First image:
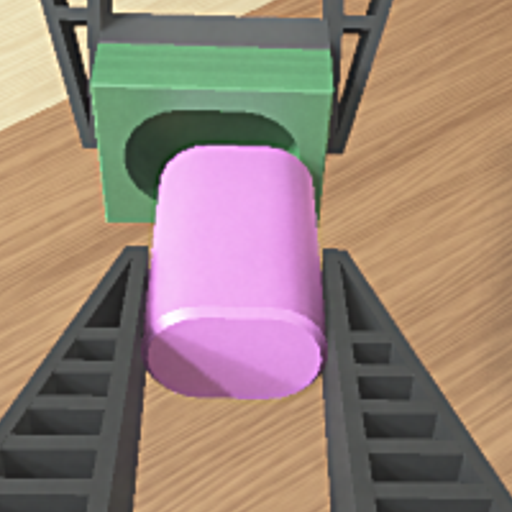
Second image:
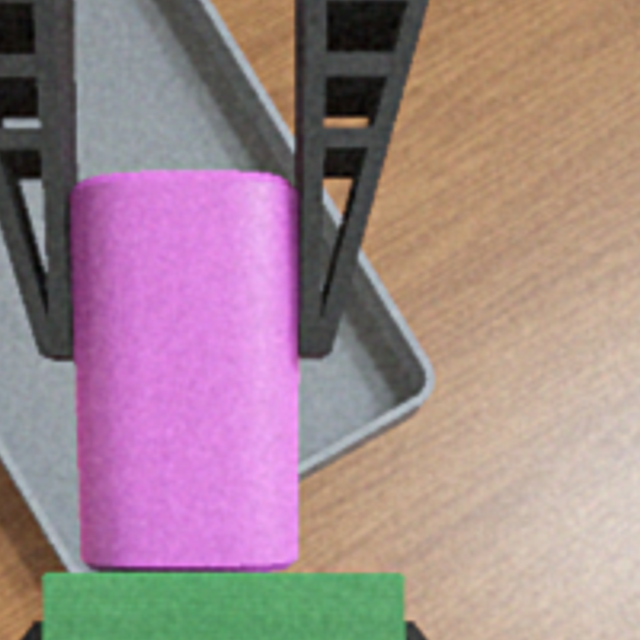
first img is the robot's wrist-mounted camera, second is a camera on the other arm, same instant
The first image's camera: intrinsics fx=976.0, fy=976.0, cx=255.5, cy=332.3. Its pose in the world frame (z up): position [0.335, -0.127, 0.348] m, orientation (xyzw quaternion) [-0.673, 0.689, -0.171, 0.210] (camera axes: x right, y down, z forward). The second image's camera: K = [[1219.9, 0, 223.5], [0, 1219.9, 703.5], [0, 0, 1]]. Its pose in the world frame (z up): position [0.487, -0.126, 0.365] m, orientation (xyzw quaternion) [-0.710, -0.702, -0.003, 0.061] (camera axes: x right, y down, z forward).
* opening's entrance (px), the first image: [212, 161]
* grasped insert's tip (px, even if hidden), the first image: [236, 187]
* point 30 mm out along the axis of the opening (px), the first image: [206, 277]
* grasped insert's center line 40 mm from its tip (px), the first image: [234, 326]
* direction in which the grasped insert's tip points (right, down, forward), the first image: [-0.01, -0.66, 0.75]
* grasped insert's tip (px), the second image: [188, 567]
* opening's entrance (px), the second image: [223, 576]
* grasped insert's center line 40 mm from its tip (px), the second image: [185, 252]
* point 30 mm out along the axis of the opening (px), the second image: [223, 340]
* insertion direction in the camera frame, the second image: [0.00, 1.00, 0.08]
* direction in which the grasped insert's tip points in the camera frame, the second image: [0.01, 0.98, 0.22]
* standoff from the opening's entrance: 1 mm
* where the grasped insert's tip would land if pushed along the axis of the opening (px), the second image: [188, 576]
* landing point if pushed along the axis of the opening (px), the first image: [237, 183]

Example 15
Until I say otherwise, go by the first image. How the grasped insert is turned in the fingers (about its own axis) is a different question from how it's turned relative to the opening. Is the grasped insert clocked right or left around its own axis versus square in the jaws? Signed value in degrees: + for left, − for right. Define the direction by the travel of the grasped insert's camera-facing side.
0.0

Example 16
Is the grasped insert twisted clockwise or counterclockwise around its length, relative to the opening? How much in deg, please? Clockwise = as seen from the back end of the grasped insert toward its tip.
counterclockwise, 0.4°

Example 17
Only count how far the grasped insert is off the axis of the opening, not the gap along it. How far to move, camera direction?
5 mm toward the camera.

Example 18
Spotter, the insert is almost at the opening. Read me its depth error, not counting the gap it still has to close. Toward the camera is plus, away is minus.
-5 mm

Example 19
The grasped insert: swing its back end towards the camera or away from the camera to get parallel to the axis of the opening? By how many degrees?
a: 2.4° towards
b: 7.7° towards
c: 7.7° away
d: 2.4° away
c
